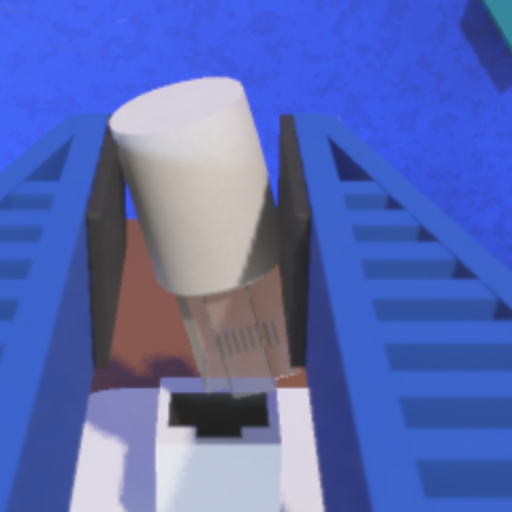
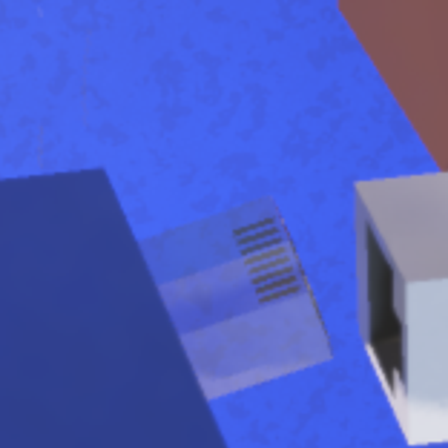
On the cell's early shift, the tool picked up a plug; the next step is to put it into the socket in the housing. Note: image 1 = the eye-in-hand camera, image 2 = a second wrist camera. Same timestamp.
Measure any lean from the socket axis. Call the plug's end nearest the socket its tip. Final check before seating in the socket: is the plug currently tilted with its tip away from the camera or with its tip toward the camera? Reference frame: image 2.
It is tilted with its tip 8.1° toward the camera.
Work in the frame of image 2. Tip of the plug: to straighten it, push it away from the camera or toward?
Away
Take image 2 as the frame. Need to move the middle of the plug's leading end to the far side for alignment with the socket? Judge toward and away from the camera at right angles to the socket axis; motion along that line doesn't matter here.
yes
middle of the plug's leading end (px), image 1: [252, 369]
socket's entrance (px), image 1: [218, 409]
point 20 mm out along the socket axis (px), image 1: [218, 265]
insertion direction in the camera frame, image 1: [0.00, 0.92, 0.39]
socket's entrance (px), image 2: [380, 309]
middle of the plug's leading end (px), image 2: [303, 275]
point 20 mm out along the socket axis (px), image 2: [130, 336]
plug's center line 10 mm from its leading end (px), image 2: [183, 315]
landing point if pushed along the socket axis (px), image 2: [380, 266]
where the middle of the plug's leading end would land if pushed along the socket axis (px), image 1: [252, 410]
